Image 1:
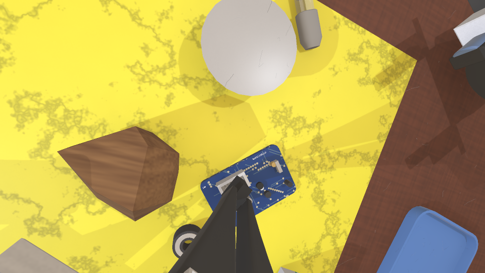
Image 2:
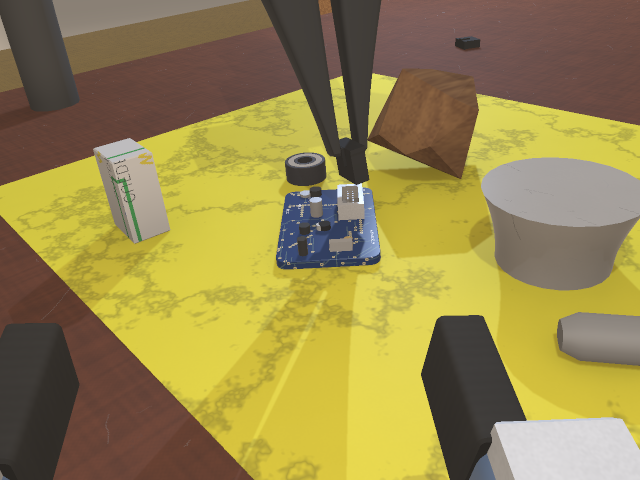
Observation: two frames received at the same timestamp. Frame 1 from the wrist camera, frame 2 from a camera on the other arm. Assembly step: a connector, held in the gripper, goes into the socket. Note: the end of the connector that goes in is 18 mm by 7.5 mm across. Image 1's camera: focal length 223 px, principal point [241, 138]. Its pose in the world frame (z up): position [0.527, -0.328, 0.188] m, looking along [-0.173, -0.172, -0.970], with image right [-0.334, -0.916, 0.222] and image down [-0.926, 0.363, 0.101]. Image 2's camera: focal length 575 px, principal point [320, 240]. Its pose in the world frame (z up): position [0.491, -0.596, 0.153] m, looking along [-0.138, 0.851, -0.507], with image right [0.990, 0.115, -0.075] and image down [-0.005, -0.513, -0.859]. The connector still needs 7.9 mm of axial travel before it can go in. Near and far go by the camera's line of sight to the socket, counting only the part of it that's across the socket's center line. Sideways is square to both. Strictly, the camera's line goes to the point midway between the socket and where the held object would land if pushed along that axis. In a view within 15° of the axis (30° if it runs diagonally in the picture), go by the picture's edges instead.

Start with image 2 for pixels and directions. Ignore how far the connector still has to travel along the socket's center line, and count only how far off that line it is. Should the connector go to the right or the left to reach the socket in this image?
The left
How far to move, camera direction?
2 mm toward the camera.
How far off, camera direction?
2 mm too far from the camera.
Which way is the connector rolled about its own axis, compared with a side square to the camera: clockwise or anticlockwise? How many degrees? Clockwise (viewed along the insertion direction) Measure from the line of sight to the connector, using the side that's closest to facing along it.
Anticlockwise, 24°
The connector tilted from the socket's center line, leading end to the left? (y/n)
No
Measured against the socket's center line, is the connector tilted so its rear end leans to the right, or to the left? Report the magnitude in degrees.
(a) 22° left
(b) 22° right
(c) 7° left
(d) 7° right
c
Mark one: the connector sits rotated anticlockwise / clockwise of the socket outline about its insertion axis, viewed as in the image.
anticlockwise
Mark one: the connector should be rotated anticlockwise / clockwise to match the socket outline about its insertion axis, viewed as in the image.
clockwise
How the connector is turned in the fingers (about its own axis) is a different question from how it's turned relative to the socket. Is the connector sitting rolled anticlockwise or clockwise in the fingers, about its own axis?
Anticlockwise
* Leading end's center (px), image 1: [233, 187]
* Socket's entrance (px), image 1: [234, 185]
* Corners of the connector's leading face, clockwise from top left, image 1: [236, 174], [244, 180], [229, 199], [221, 194]
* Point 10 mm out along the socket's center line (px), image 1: [236, 190]
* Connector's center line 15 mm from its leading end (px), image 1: [237, 197]
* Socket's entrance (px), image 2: [350, 194]
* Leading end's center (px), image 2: [354, 177]
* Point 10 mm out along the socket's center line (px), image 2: [349, 175]
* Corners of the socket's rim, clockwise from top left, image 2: [341, 186], [357, 185], [359, 202], [342, 203]
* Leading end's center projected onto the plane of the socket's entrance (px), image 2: [354, 192]
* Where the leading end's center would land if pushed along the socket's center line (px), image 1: [231, 184]
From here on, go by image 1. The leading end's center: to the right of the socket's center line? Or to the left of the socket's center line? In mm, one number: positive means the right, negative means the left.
-1
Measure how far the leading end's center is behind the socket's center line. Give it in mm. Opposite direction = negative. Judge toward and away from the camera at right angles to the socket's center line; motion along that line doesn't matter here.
-2
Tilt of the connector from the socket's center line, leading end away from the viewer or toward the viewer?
Toward
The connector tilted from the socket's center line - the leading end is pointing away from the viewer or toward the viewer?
Toward
